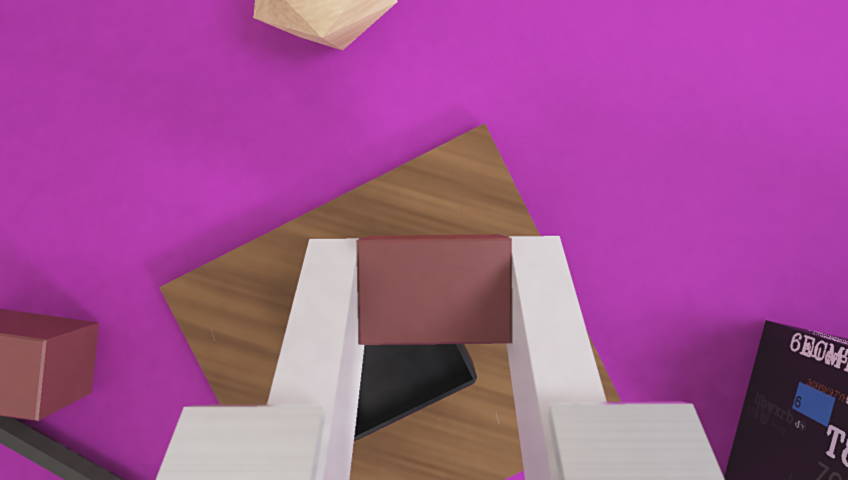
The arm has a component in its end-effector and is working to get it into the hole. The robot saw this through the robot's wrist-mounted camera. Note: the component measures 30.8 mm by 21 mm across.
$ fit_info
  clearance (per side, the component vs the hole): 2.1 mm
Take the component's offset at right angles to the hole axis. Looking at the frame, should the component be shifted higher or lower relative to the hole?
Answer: Lower
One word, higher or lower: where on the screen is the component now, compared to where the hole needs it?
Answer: higher
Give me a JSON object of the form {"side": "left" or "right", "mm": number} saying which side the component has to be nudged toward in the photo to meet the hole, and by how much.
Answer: {"side": "left", "mm": 11.2}
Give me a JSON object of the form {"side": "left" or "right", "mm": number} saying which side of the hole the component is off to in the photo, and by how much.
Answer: {"side": "right", "mm": 11.2}
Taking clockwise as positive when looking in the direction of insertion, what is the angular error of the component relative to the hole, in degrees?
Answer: 26°
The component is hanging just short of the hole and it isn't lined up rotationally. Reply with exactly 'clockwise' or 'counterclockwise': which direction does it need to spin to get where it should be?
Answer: counterclockwise
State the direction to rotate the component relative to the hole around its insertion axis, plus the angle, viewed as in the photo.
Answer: counterclockwise, 26°
